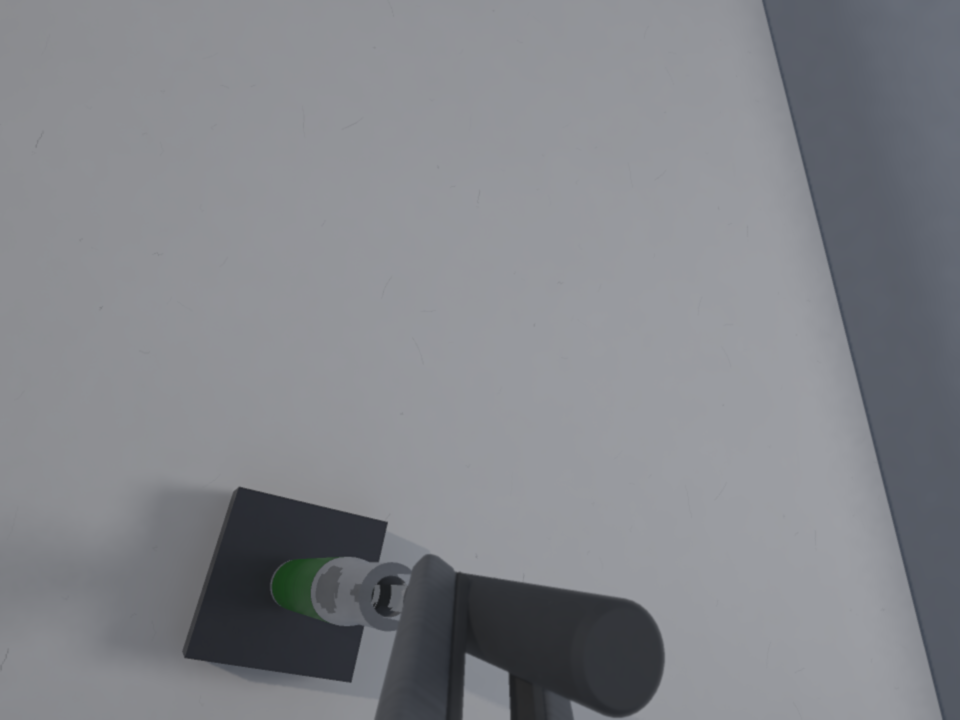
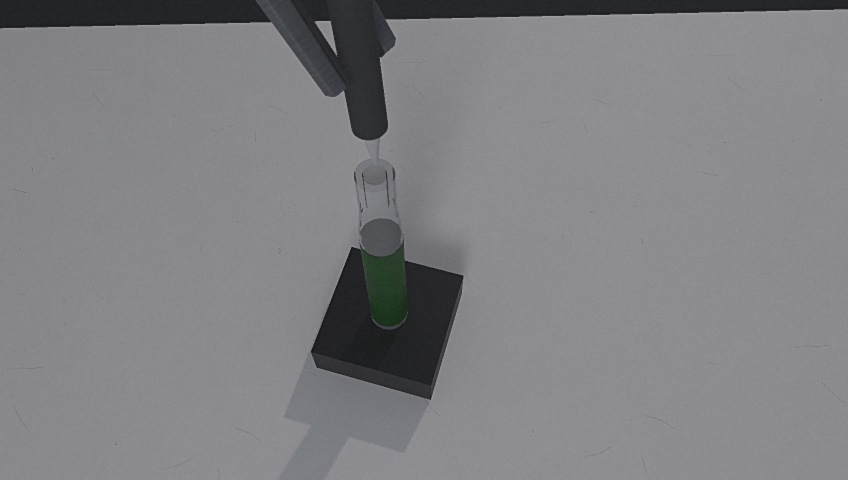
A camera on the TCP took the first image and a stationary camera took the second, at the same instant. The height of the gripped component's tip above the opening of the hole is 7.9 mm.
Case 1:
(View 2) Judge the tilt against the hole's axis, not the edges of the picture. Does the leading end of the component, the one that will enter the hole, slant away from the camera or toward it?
toward
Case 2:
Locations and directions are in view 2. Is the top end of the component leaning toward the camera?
No
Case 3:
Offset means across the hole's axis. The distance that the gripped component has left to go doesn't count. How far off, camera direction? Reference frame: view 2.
0.9 mm too close to the camera.
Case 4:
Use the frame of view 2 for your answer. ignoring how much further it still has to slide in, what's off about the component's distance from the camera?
it's too close
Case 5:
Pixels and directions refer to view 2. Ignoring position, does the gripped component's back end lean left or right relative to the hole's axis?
left
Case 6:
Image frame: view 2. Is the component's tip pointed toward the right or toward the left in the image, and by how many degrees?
Toward the right, 2°
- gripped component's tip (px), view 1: [404, 592]
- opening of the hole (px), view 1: [390, 596]
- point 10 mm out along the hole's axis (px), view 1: [404, 598]
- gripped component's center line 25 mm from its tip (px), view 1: [440, 603]
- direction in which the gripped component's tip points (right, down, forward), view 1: [-0.39, 0.23, 0.89]
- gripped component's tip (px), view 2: [375, 164]
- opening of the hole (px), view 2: [374, 174]
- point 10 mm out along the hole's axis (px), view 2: [372, 159]
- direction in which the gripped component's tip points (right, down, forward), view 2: [0.04, 0.53, 0.85]
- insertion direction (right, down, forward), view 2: [0.00, 0.49, 0.87]
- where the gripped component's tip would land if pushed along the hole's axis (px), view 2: [377, 176]
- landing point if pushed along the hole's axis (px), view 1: [393, 591]
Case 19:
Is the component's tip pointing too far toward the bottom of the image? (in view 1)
No
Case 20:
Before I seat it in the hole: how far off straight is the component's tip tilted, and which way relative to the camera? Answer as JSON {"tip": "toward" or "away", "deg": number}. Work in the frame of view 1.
{"tip": "away", "deg": 2}
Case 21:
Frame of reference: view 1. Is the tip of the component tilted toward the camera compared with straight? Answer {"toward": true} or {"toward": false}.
{"toward": false}
